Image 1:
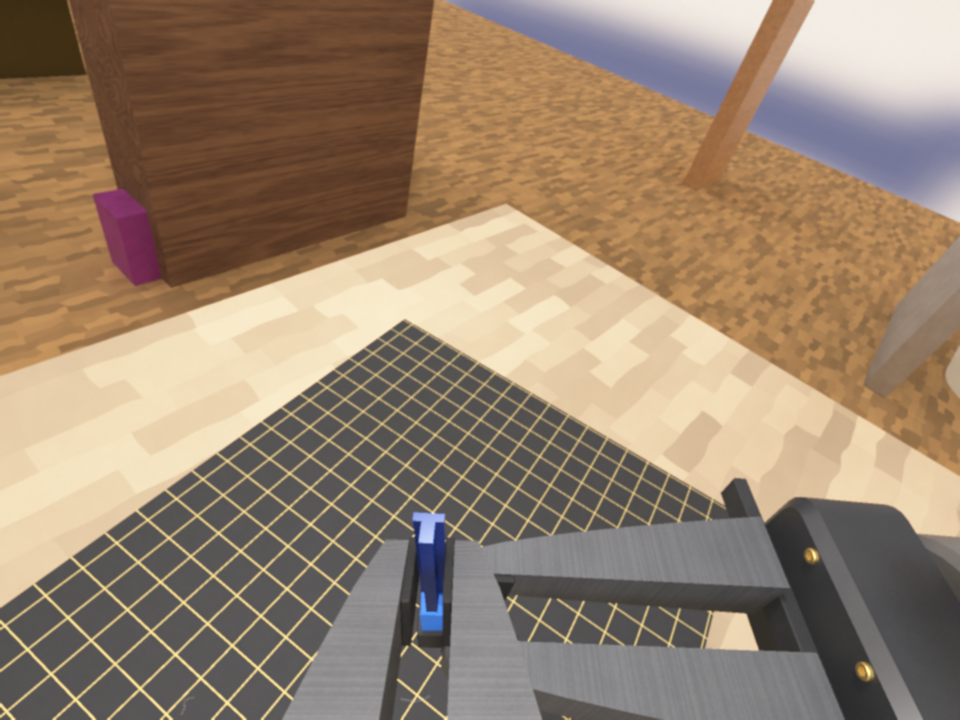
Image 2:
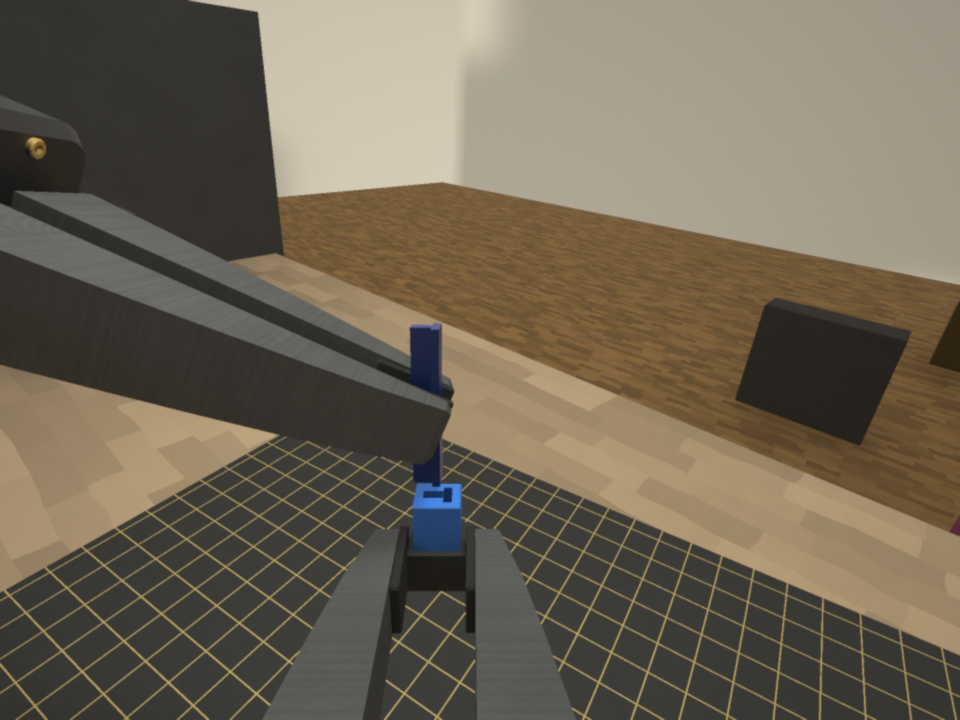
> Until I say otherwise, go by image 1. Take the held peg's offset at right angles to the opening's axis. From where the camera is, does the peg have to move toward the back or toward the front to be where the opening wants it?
back
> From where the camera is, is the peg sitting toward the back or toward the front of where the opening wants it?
front
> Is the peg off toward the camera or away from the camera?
toward the camera
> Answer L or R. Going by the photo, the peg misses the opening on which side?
L
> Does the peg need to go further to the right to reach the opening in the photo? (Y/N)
Y
